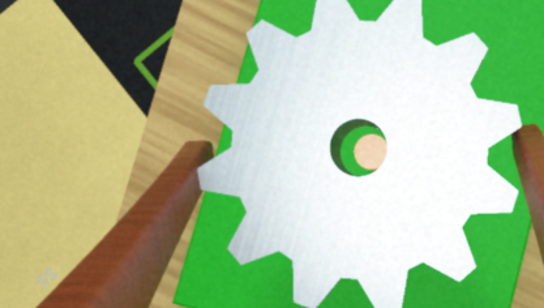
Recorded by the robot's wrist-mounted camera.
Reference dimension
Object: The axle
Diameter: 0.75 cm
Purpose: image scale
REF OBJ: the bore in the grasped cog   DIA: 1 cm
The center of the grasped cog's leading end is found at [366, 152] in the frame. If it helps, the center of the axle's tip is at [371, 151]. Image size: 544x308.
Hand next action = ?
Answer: Shift the grasped cog 0.10 cm toward the top of the picture. Then slide it straight on.
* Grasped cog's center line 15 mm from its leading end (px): [361, 149]
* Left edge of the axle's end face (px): [354, 151]
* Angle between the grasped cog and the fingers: 21°
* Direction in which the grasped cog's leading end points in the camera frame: [0.05, 0.14, 0.99]
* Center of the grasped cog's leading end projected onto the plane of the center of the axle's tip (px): [373, 156]
